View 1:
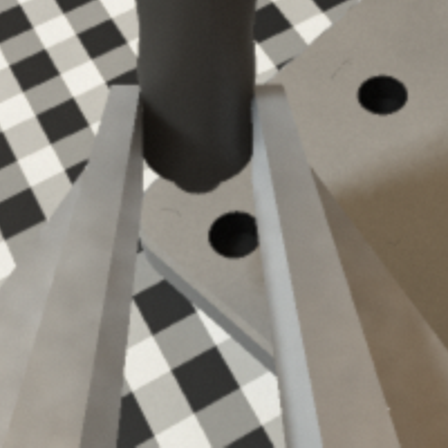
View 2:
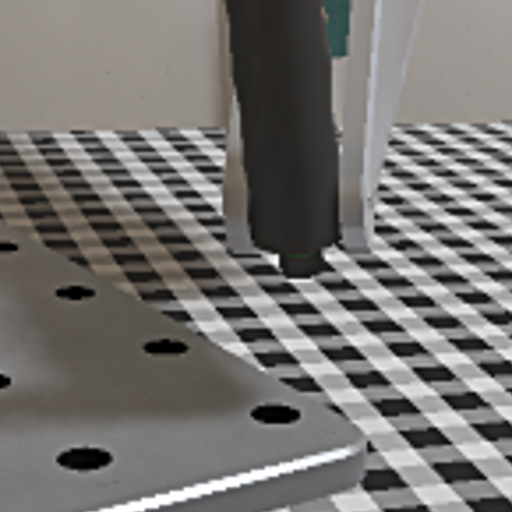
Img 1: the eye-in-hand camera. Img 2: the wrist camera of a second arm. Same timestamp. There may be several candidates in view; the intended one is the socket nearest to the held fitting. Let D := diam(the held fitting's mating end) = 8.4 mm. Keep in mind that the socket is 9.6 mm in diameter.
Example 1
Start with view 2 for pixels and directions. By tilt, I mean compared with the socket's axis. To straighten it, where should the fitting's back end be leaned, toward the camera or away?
It should be leaned away from the camera.

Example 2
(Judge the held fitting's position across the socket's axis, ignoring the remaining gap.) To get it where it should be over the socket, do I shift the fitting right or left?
left

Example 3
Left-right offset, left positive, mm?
-4 mm

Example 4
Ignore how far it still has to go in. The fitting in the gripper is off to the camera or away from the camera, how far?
Away from the camera, 6 mm.

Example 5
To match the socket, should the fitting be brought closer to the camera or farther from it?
Closer

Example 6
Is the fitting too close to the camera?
No.

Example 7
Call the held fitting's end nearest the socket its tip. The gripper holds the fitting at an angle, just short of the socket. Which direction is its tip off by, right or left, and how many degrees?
Right, 8 degrees

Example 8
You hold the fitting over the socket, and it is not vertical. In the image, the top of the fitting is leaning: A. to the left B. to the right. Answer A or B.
A
